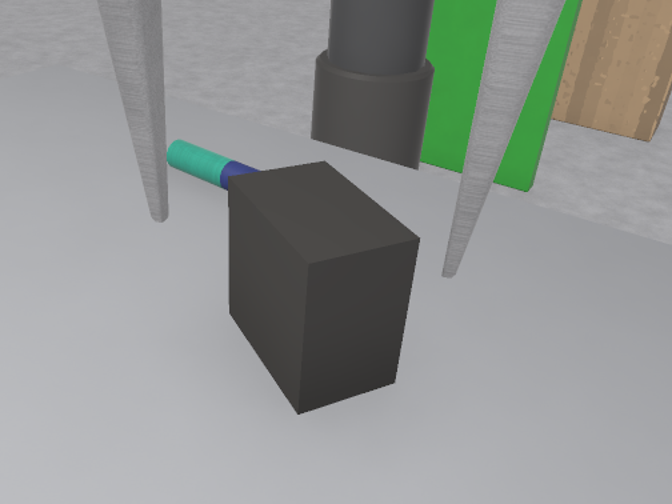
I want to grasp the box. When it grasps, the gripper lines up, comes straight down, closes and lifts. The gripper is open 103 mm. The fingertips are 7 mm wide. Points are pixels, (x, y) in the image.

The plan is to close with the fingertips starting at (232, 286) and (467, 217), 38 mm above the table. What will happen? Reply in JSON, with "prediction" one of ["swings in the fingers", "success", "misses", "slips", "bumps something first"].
{"prediction": "success"}
